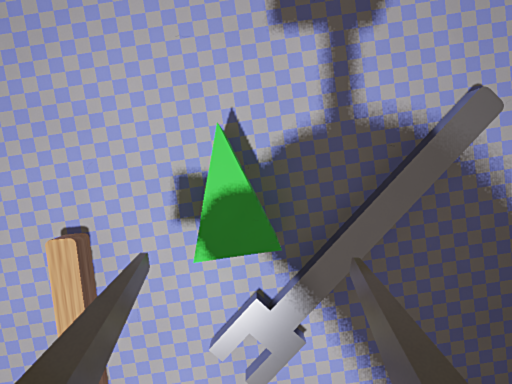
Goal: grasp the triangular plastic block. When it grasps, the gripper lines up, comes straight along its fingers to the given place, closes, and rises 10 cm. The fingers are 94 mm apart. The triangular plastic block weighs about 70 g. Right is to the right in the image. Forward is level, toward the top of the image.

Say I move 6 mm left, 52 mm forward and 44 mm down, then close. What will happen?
It's held firmly, and lifts cleanly.

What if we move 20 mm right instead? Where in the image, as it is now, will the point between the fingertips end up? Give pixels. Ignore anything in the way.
[292, 261]

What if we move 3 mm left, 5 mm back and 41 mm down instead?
[245, 248]

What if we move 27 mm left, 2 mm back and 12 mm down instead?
[197, 259]

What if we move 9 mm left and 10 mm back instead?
[231, 283]

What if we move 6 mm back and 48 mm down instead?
[250, 247]

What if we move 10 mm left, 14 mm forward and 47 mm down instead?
[234, 216]

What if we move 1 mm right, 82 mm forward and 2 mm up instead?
[252, 80]
